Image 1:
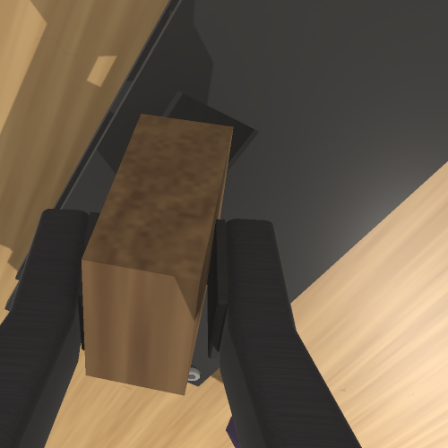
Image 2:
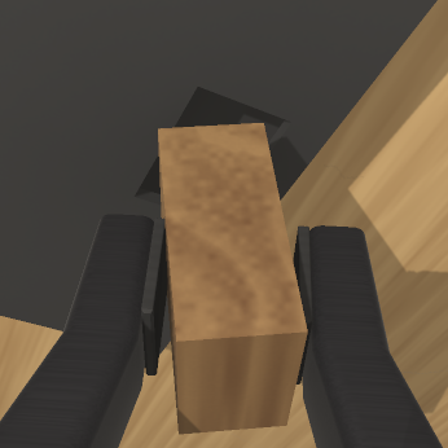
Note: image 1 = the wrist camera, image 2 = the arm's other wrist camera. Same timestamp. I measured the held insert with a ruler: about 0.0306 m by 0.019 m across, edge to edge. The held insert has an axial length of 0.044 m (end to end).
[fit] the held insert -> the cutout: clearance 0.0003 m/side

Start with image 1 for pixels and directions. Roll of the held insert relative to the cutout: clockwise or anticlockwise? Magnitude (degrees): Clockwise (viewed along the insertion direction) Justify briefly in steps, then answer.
Across its leading end, its midline runs from [138, 173] to [224, 186]
Matched to the cutout, that would run from [143, 159] to [218, 200]
So it's rolled about 25° anticlockwise
Answer: 25° anticlockwise

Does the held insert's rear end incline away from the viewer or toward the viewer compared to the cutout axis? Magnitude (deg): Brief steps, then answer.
Leading end at [181, 180]
30 mm back along its center line: [153, 275]
If it were straight, that would be at [167, 282]
The difference has a component of 4.3 px toward the viewer
At about 3.56 px/mm, that's 4.3 / 3.56 = 1.2 mm
Its rear end leans asin(1.2 / 30) = 2° that way, so its leading end points away from the viewer
Answer: 2° toward

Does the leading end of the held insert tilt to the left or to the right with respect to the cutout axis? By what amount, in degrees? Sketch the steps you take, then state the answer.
Leading end at [181, 180]
30 mm back along its center line: [153, 275]
If it were straight, that would be at [167, 282]
The difference has a component of 14.5 px to the left
At about 5.34 px/mm, that's 14.5 / 5.34 = 2.7 mm
Its rear end leans asin(2.7 / 30) = 5° that way, so its leading end points to the right
Answer: 5° right
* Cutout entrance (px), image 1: [183, 161]
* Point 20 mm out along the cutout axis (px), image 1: [175, 222]
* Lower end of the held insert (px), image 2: [209, 184]
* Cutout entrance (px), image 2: [209, 161]
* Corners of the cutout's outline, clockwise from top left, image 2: [197, 86], [291, 122], [218, 223], [134, 196]
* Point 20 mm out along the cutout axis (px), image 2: [210, 235]
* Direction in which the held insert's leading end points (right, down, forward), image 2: [-0.09, -0.79, 0.61]
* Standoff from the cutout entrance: 6.5 mm
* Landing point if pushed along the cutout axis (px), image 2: [208, 161]
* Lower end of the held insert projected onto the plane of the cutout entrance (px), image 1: [183, 161]
